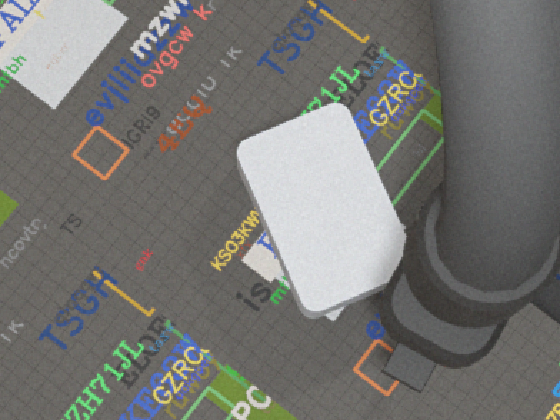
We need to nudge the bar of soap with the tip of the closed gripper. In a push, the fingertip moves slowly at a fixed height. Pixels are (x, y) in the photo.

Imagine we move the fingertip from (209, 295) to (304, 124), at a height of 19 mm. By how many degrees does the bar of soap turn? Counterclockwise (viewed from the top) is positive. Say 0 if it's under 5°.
-36
